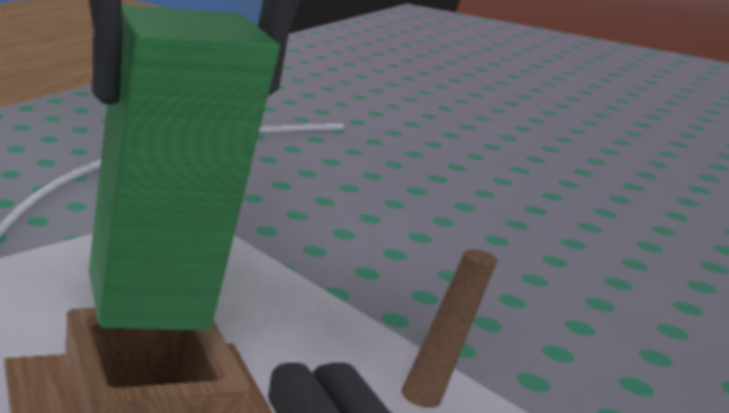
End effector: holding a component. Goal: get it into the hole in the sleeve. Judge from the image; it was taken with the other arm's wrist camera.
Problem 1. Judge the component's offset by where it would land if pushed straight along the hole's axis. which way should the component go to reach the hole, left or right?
right
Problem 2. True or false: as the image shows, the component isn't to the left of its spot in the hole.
False
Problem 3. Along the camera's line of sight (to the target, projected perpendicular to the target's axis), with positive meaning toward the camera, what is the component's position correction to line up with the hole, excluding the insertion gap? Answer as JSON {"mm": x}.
{"mm": 3}
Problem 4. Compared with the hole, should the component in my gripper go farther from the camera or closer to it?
It should go closer to the camera.
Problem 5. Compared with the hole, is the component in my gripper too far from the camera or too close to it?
It's too far from the camera.
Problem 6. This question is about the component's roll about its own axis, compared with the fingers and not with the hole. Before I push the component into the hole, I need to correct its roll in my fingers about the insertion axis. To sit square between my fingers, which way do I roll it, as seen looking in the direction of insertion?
Counterclockwise
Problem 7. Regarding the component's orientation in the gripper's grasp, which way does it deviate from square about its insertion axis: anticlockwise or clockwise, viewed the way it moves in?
Clockwise
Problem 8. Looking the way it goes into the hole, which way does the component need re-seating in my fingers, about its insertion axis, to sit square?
Counterclockwise
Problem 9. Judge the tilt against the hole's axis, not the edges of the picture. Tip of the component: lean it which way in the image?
Right
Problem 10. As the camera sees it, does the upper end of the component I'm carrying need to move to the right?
No
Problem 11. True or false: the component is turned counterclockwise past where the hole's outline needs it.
False
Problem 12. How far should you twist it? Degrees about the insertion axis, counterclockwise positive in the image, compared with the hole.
+4
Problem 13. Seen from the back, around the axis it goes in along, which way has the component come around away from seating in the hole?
Clockwise
